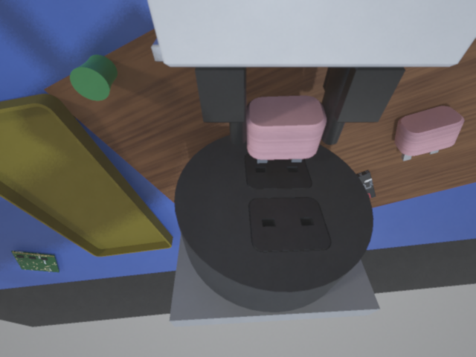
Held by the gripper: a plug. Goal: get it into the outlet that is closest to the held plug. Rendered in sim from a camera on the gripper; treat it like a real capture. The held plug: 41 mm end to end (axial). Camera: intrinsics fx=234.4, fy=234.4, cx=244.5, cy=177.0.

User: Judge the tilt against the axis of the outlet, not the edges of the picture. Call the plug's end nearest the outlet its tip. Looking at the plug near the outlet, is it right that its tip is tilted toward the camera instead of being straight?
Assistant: No

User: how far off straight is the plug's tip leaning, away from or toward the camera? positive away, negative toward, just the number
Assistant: +9°

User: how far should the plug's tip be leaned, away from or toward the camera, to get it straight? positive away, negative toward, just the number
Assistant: -9°

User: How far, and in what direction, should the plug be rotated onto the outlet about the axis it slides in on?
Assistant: 3 degrees counterclockwise

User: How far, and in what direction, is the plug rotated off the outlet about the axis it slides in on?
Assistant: 3 degrees clockwise

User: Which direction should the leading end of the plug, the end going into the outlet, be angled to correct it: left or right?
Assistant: left

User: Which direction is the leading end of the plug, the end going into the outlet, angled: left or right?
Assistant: right
